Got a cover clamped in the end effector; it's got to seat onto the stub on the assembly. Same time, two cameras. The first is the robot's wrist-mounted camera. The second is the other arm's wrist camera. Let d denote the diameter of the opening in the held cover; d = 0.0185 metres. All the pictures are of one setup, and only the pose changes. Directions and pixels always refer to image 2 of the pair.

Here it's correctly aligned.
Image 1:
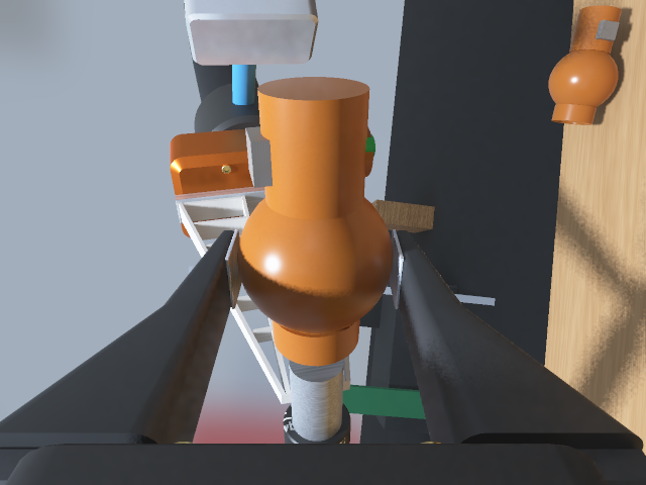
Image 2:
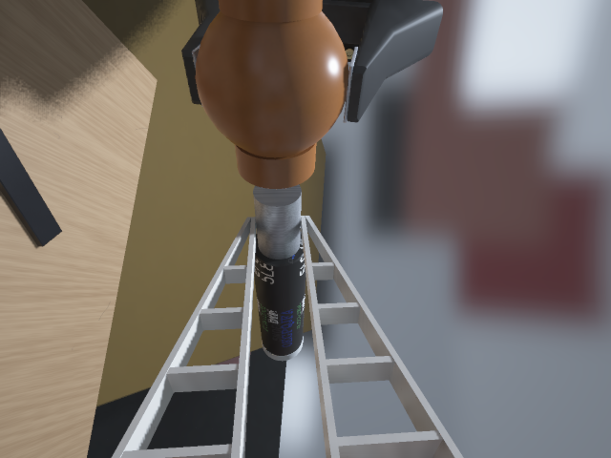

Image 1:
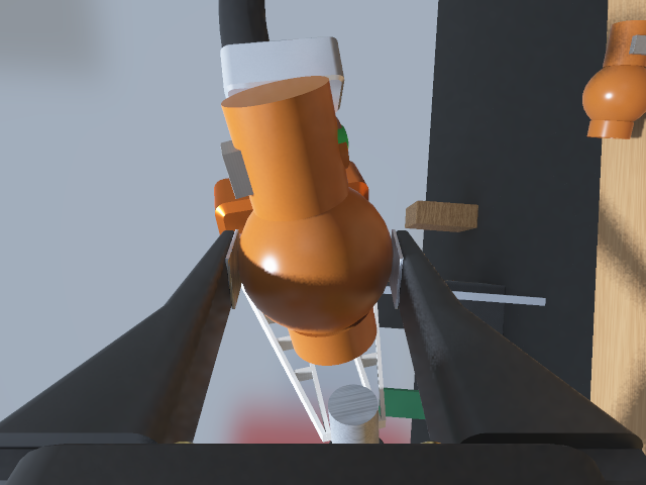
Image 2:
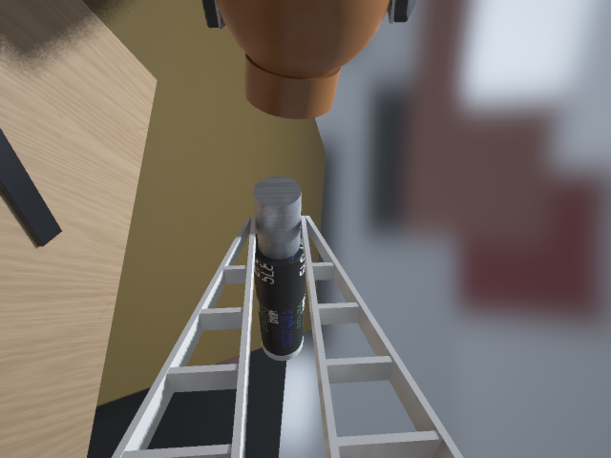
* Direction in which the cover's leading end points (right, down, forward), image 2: [-0.13, 0.68, 0.72]
